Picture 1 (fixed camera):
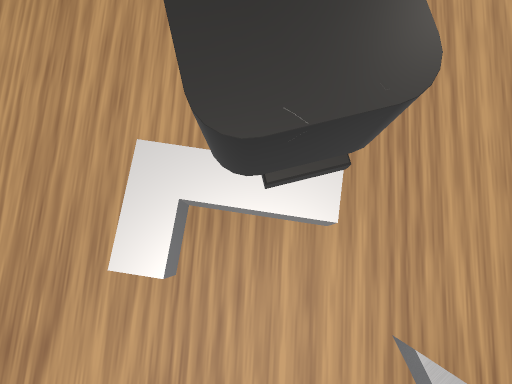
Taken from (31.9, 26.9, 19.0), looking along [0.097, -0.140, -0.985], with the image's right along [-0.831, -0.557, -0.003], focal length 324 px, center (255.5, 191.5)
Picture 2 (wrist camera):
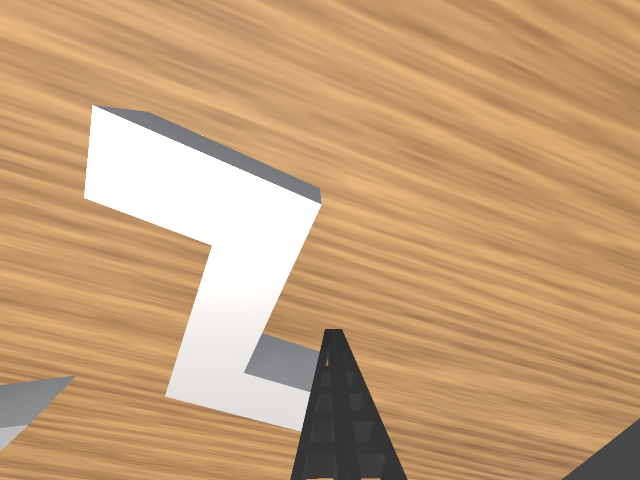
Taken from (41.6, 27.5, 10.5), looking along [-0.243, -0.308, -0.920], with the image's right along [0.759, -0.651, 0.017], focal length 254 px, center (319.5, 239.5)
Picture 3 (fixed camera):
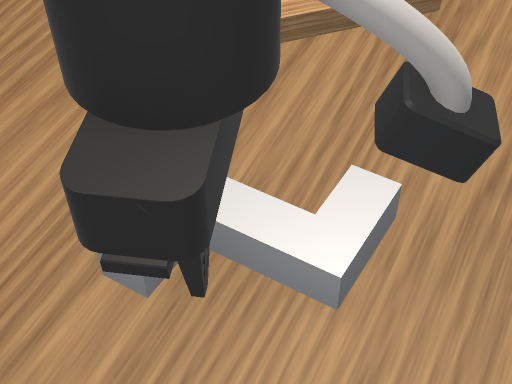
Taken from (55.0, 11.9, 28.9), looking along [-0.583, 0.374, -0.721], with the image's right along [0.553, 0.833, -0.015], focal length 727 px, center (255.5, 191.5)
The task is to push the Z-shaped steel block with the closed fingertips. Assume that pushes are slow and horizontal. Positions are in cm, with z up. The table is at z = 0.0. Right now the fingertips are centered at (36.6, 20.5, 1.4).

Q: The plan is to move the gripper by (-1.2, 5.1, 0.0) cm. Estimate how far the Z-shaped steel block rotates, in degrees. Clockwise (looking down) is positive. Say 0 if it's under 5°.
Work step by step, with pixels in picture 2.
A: The push goes from (333, 334) to (231, 276).
In picture 2, it goes mostly left.
The center of mass is at (238, 297).
The push's line passes above the center of mass.
Pushing left, above the center of mass, turns it counterclockwise.
Answer: -13

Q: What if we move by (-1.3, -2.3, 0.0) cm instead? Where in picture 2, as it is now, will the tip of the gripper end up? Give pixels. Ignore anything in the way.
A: (341, 374)

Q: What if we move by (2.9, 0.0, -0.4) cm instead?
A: (383, 294)

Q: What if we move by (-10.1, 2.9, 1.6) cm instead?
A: (127, 436)

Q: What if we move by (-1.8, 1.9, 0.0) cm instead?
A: (275, 330)
